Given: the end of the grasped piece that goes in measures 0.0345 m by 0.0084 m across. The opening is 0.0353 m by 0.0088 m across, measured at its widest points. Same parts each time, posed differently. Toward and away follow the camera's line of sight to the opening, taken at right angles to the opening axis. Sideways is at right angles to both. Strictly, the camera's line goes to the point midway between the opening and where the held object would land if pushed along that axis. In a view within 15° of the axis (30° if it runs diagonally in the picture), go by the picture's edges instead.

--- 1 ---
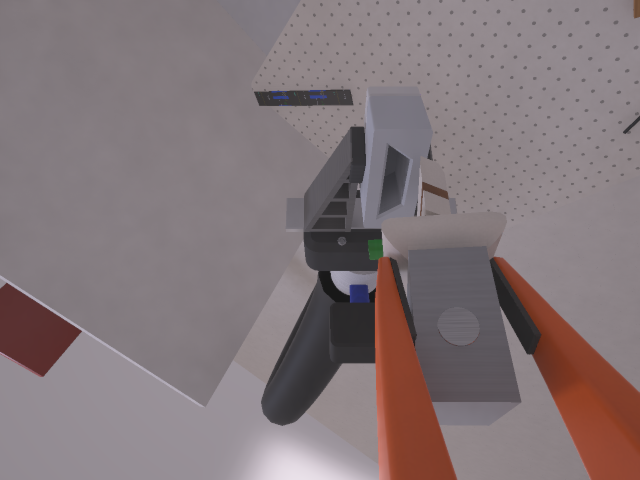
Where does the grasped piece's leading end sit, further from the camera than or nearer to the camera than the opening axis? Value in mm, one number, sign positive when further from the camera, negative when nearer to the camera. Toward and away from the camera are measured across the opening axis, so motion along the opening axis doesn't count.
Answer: -3
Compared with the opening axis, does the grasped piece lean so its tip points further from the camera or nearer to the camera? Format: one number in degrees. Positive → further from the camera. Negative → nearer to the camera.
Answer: -11
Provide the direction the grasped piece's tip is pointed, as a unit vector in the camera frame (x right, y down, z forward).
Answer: [0.03, -0.86, 0.51]

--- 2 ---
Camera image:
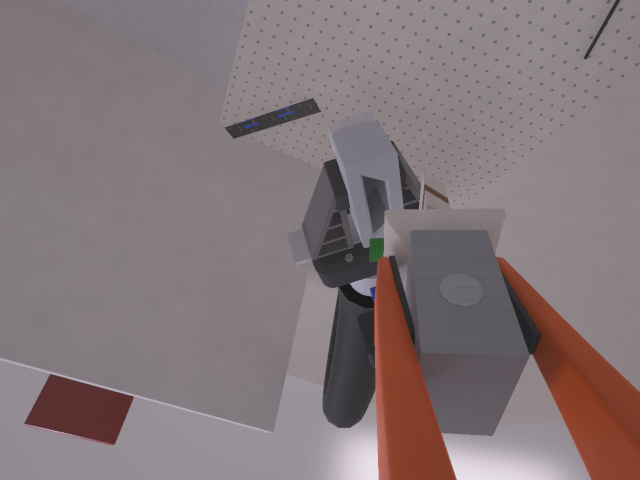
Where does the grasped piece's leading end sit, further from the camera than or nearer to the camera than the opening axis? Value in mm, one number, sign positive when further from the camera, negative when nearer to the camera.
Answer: -2
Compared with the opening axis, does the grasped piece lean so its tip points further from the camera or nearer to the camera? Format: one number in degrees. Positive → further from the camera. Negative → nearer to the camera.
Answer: 11
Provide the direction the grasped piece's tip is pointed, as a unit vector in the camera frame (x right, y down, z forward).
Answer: [0.09, -0.68, 0.73]

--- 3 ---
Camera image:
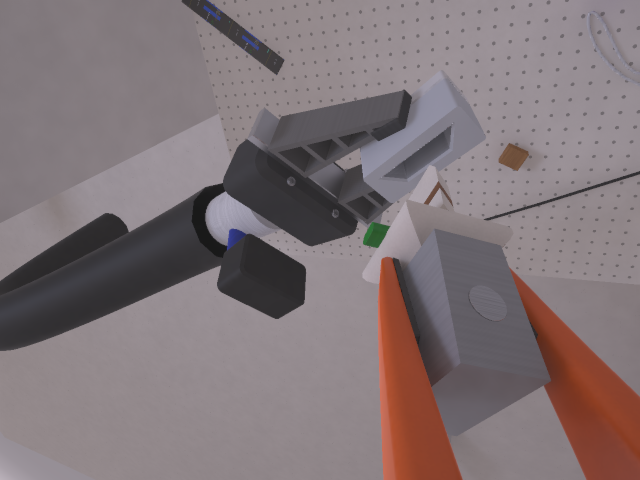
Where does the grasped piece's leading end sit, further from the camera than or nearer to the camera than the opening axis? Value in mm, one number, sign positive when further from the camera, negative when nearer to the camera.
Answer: -2
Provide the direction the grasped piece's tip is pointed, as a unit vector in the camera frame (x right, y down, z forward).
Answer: [0.05, -0.73, 0.68]

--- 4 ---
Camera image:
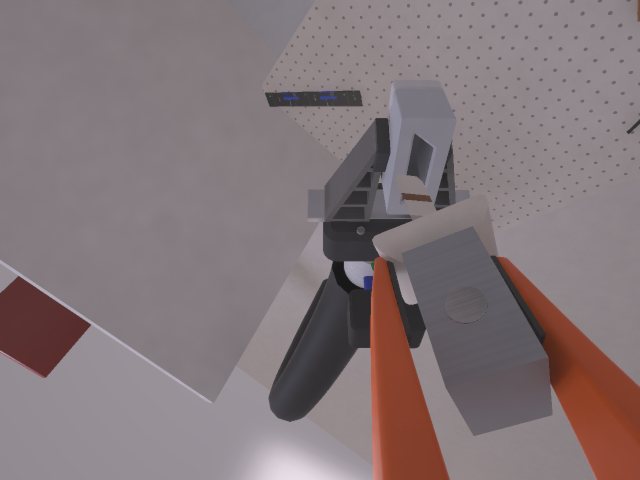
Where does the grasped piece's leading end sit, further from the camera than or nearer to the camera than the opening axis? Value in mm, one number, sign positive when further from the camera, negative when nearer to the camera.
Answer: -3
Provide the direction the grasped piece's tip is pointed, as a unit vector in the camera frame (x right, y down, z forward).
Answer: [-0.12, -0.71, 0.69]

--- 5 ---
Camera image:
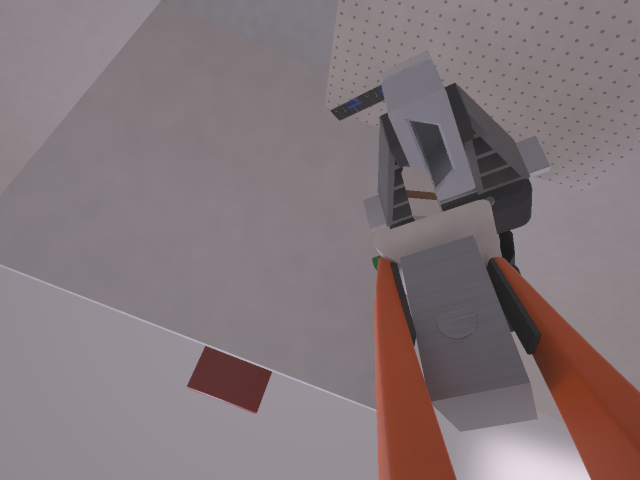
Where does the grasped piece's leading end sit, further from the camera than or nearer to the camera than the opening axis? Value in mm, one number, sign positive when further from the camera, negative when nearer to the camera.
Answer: 4
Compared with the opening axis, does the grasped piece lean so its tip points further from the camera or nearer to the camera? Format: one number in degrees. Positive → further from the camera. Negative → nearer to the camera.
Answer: -8
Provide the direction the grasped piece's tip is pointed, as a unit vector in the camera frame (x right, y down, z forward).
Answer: [-0.07, -0.80, 0.60]

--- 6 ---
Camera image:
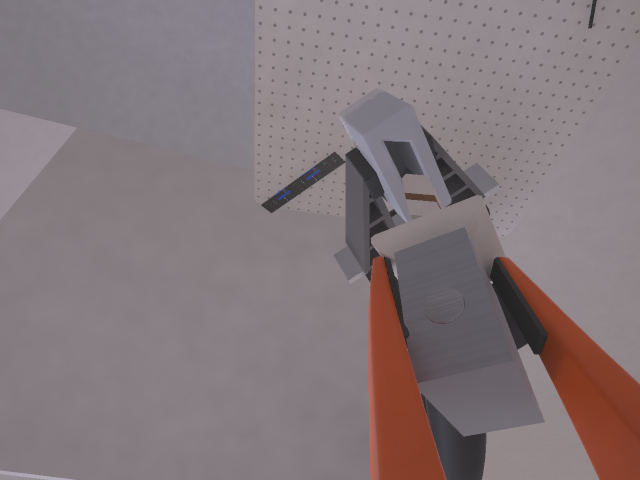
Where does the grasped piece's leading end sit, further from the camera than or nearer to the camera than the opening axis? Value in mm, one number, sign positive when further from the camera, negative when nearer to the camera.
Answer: 6
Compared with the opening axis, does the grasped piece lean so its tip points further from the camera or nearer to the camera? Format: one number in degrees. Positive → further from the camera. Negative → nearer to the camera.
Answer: 1
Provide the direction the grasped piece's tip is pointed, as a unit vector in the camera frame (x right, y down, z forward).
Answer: [0.00, -0.72, 0.69]
